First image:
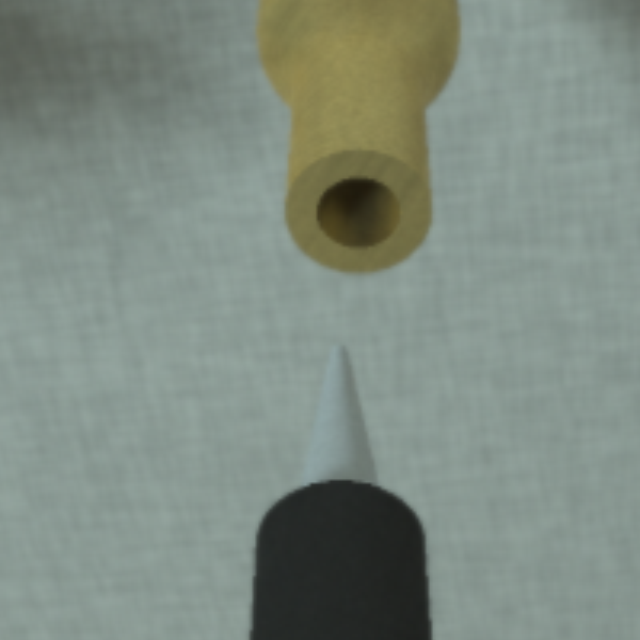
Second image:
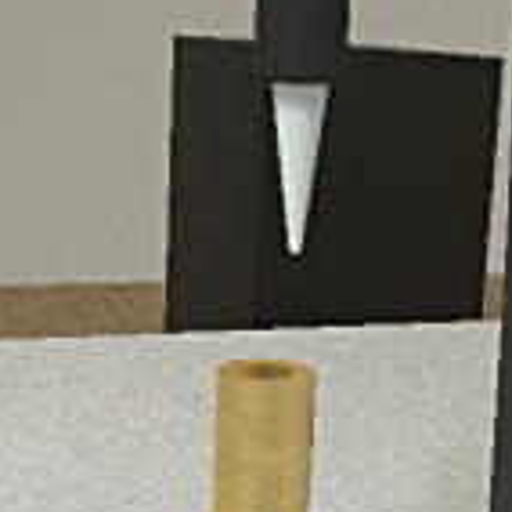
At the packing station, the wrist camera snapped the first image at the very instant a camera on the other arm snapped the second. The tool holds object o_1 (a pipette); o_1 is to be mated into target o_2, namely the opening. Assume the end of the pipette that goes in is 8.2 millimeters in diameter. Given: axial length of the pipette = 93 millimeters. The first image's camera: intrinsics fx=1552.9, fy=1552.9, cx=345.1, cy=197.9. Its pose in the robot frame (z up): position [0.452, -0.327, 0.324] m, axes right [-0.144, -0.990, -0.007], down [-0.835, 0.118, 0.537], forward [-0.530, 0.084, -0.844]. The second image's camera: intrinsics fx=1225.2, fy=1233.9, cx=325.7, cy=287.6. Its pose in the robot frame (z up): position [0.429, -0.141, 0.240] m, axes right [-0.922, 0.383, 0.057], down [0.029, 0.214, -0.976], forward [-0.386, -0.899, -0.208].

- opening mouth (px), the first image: (358, 213)
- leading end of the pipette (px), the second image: (295, 250)
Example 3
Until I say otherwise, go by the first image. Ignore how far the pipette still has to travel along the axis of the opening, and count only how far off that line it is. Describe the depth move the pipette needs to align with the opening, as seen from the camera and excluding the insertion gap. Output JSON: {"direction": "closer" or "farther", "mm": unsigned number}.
{"direction": "closer", "mm": 3.1}
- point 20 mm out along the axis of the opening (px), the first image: (358, 328)
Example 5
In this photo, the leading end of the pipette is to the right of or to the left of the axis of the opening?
left
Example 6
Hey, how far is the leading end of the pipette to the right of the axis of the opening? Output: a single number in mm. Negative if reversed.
-1.8
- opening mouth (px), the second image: (267, 371)
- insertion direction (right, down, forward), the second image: [-0.06, 0.98, 0.21]
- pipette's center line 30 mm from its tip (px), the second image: (301, 48)
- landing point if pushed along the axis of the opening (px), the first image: (341, 237)
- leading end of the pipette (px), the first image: (339, 351)
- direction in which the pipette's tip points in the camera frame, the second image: [-0.03, 0.98, 0.20]
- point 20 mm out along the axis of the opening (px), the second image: (273, 245)
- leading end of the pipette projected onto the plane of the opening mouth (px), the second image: (288, 374)
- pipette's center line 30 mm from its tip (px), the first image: (340, 580)
